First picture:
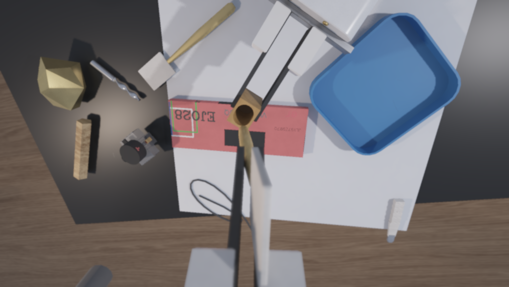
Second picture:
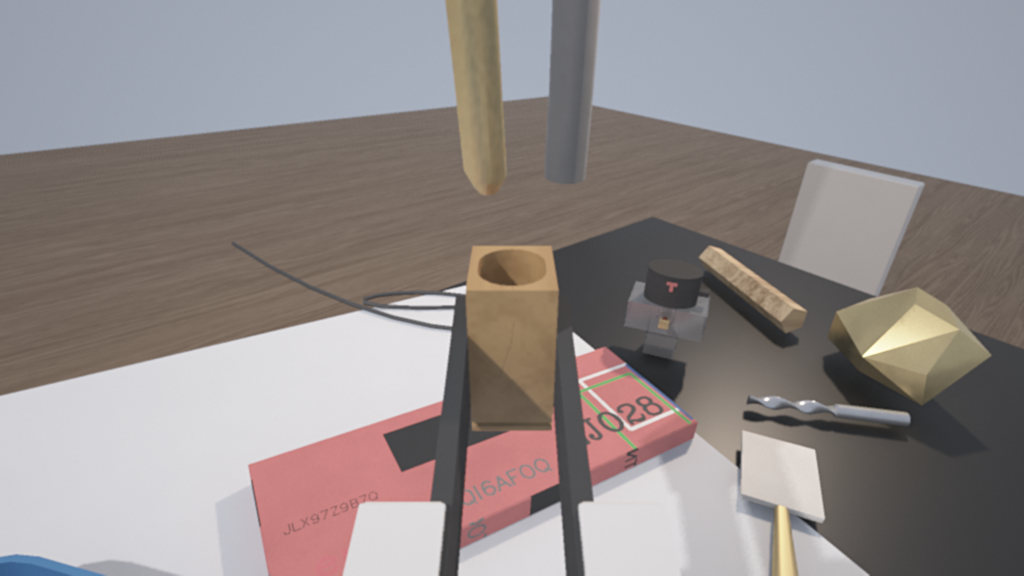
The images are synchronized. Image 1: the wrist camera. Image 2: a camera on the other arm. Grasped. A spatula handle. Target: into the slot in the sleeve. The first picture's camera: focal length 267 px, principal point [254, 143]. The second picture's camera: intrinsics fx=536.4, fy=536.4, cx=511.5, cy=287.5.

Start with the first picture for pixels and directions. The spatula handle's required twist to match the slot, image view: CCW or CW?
CW
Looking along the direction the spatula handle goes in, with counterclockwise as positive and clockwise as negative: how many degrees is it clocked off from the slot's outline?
29.9°
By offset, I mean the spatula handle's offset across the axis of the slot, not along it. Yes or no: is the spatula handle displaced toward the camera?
No
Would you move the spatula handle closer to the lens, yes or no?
Yes
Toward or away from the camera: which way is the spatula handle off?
Away from the camera
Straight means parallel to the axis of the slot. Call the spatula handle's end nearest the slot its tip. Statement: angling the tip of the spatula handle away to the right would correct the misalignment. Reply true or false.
true
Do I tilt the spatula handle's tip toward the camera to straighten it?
Yes.
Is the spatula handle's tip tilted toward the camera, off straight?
No.
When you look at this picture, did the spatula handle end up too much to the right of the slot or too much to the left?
right
